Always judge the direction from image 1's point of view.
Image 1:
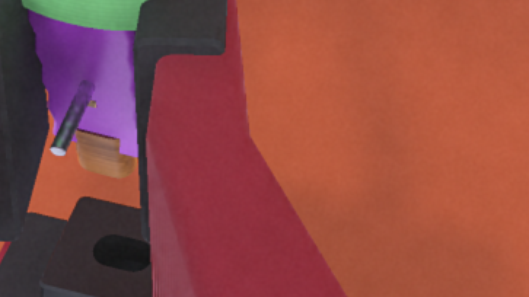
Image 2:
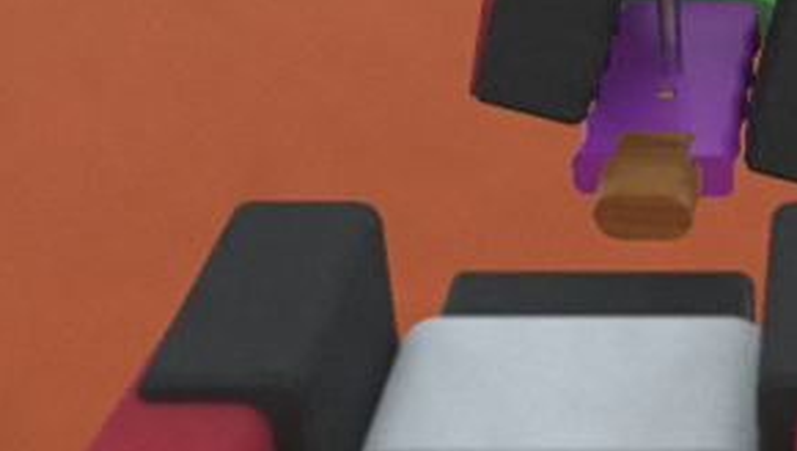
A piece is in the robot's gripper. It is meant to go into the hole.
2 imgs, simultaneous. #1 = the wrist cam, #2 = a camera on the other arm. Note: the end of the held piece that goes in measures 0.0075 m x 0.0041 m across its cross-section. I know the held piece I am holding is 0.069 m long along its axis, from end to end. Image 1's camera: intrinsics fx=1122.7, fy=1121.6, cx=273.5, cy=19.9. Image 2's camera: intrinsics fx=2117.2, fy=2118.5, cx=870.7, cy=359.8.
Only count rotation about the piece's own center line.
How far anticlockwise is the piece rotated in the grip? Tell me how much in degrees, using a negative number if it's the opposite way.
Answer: -15
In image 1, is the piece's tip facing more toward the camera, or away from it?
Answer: away
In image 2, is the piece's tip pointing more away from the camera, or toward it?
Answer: toward
